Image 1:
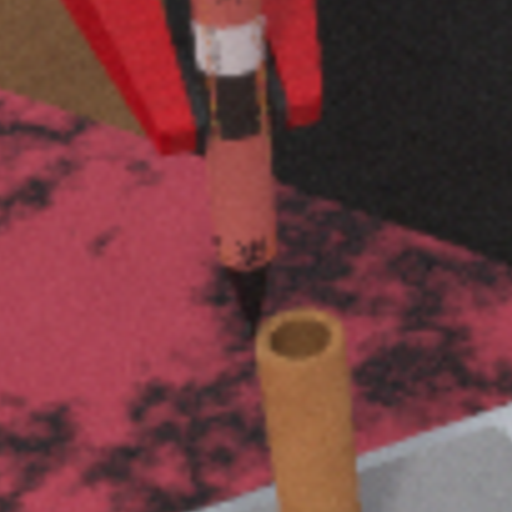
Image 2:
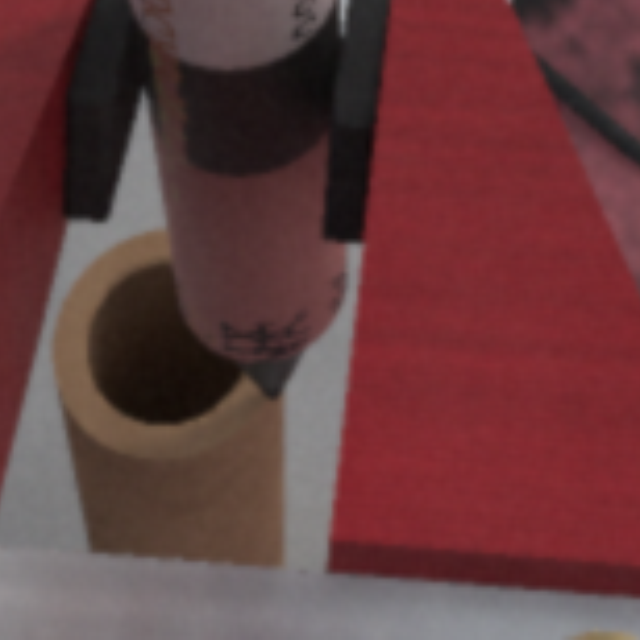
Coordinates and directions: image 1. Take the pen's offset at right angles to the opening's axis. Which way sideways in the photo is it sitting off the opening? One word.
left
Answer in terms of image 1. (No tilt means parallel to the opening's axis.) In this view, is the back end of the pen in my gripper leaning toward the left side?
No
